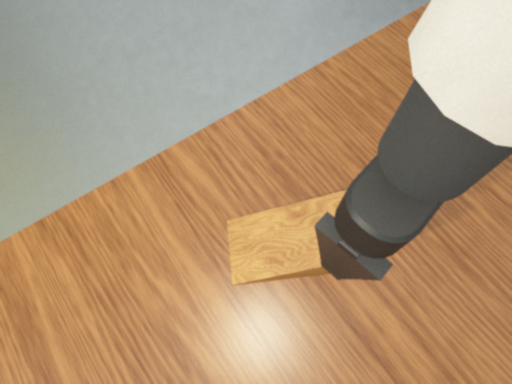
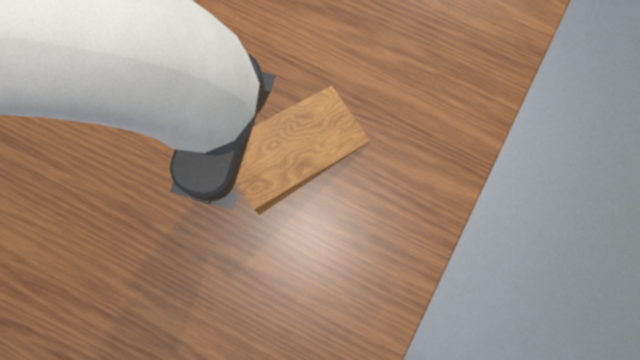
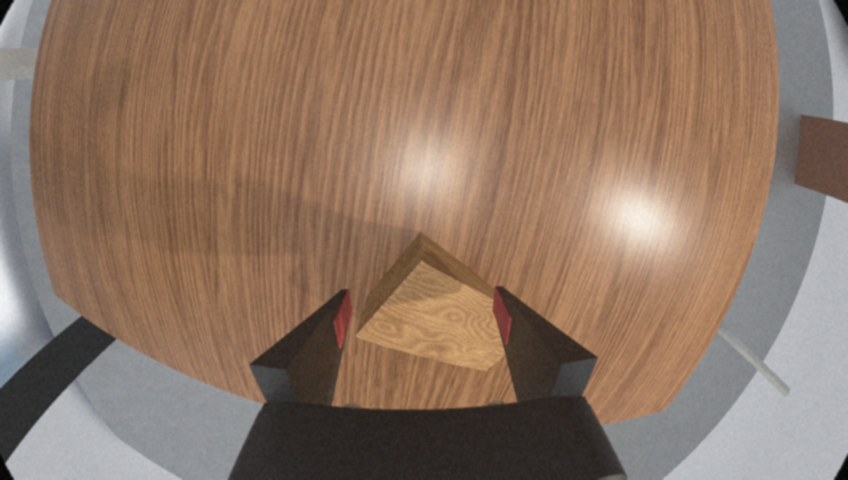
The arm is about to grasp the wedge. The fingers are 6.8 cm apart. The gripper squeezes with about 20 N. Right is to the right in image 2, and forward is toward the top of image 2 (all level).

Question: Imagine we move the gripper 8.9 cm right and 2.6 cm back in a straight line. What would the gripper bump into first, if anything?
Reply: Nothing
